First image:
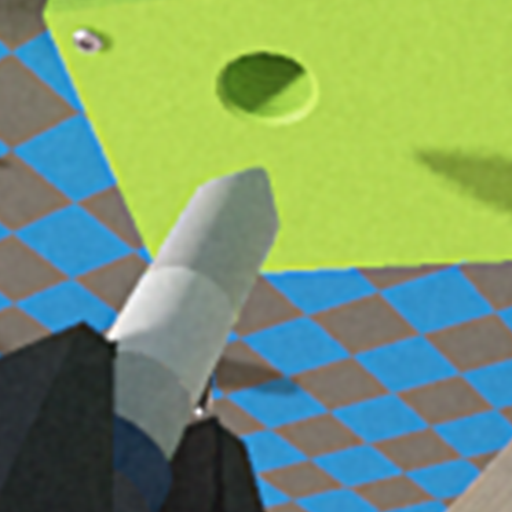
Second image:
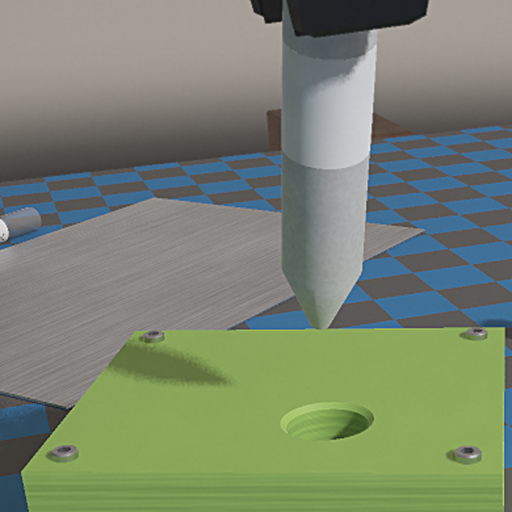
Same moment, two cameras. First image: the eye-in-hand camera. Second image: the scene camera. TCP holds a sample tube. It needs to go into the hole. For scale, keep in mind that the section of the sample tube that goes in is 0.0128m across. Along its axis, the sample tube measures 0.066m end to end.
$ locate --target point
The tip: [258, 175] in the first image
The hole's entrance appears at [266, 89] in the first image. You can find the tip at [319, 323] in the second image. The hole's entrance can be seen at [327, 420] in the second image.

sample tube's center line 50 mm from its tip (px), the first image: [135, 400]
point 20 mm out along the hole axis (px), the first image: [253, 186]
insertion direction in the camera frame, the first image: [0.04, -0.87, 0.49]
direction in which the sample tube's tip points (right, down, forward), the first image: [0.21, -0.68, 0.71]
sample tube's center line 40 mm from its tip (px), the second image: [327, 99]
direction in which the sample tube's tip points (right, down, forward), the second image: [-0.06, 0.71, 0.71]
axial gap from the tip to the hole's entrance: 17.2 mm
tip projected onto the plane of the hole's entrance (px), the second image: [326, 418]
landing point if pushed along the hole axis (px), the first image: [269, 92]
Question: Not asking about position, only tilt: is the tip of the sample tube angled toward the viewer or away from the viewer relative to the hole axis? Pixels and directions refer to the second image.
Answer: away
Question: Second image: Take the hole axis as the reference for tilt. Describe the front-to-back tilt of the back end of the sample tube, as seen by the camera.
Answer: Leaning toward the camera
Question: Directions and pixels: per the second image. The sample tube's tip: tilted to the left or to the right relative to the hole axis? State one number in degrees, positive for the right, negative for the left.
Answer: -4.7
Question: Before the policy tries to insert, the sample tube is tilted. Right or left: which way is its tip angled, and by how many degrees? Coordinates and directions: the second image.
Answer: Left, 4.7 degrees
